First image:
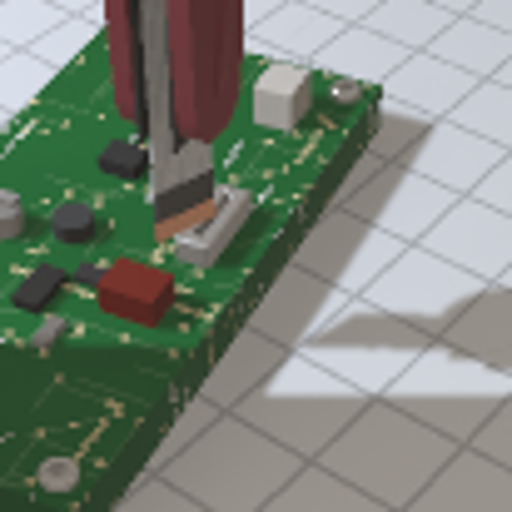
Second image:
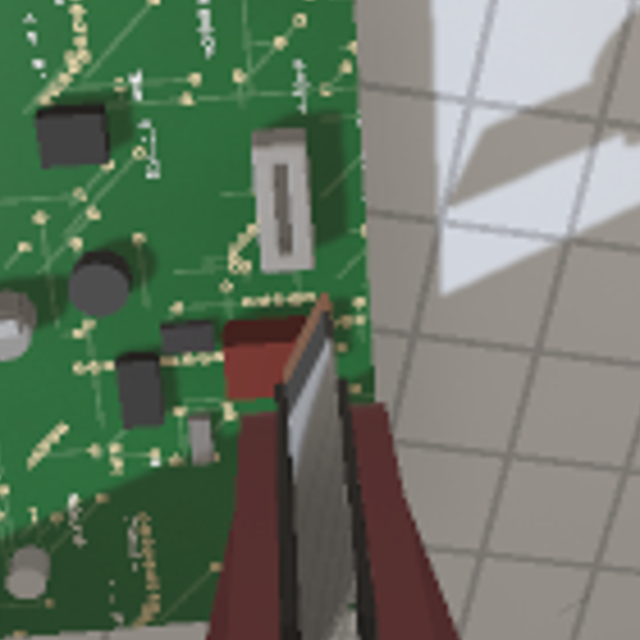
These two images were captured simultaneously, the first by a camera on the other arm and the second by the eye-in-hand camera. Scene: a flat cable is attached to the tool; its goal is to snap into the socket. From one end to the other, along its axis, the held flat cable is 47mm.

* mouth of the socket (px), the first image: x=213, y=213
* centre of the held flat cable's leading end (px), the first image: x=185, y=227
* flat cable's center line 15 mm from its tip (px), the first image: x=181, y=156
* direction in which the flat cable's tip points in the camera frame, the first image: [0.04, 0.86, 0.50]
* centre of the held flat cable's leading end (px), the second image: x=305, y=333
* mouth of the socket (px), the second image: x=283, y=210
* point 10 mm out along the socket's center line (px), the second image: x=285, y=251
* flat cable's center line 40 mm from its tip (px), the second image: x=325, y=577
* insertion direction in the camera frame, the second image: [-0.05, -0.34, 0.94]
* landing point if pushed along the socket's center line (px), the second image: x=303, y=301
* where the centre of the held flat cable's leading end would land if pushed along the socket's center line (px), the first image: x=187, y=259
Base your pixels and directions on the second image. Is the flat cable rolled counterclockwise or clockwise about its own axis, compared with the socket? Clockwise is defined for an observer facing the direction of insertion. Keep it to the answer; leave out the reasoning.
clockwise
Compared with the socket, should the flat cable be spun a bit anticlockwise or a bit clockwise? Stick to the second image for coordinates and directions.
anticlockwise
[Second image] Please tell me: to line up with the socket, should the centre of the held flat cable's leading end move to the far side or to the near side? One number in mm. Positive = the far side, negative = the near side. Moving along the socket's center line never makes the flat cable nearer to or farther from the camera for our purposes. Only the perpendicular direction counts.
-12.6
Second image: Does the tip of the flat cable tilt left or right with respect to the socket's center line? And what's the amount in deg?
0°
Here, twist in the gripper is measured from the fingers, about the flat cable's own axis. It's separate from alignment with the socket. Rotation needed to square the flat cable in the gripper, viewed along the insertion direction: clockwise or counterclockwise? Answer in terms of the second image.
Counterclockwise
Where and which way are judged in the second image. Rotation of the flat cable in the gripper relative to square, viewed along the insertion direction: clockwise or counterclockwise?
Clockwise
